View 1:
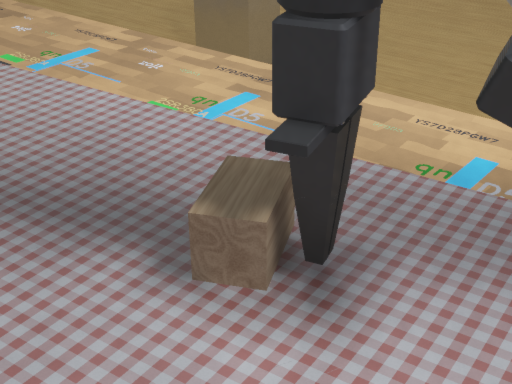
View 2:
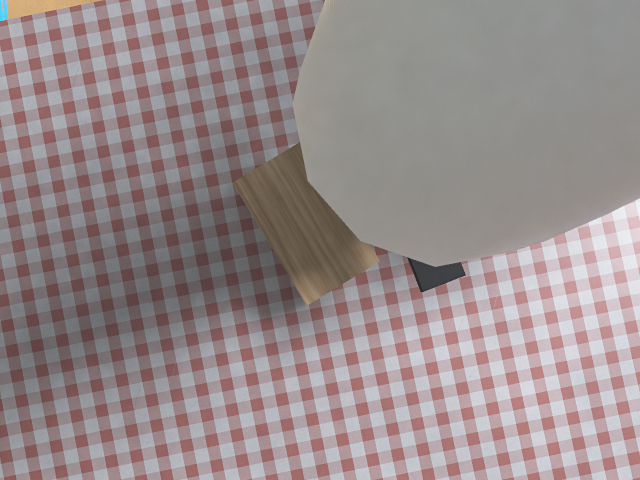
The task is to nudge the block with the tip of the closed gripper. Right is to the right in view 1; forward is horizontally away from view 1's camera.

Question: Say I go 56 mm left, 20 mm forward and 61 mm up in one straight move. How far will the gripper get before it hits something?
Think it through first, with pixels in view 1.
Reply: Path of the gripper's tip: (319, 256) to (207, 134)
Height above the table: 7 mm to 68 mm
After 19 mm, a finger hits the block at (274, 204).
Answer: About 19 mm
